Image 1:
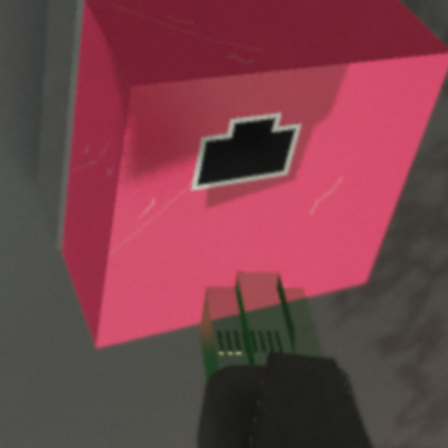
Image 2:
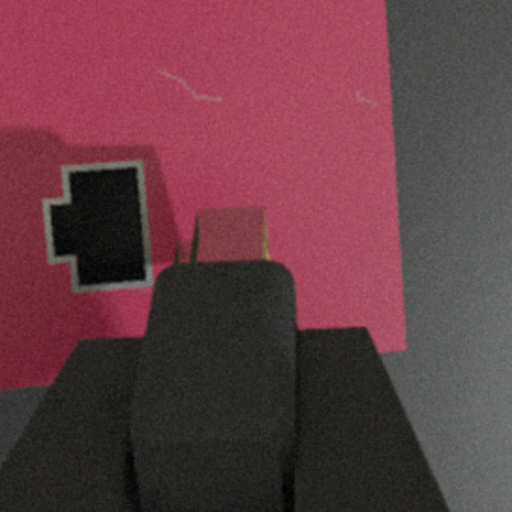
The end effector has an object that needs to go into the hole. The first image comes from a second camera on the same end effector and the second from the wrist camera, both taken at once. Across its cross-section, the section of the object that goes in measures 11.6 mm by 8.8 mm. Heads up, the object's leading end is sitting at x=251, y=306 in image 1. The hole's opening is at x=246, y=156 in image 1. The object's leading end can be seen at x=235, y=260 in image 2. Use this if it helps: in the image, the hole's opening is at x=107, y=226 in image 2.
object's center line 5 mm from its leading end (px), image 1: x=257, y=337
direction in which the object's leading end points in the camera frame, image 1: [-0.16, -0.46, 0.87]
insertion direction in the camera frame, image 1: [-0.42, -0.58, 0.70]
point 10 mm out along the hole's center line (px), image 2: x=108, y=237
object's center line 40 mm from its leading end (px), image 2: x=214, y=487
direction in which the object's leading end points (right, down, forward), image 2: [-0.07, -0.44, 0.90]
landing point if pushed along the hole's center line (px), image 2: x=224, y=244
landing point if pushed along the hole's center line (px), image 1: x=209, y=230
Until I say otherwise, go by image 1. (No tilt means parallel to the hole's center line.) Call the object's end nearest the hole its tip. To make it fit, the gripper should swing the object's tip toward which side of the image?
Left
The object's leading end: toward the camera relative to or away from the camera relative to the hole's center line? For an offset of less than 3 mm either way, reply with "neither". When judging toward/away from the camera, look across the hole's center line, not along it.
away
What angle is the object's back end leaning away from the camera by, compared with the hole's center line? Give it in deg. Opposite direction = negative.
-16.6
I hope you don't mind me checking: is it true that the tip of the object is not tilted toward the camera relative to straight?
Yes
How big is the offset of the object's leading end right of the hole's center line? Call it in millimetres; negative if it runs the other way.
-8.6
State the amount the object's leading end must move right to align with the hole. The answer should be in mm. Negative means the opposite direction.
8.6
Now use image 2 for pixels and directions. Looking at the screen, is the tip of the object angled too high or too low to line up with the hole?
Too high
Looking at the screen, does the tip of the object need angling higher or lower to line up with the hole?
Lower
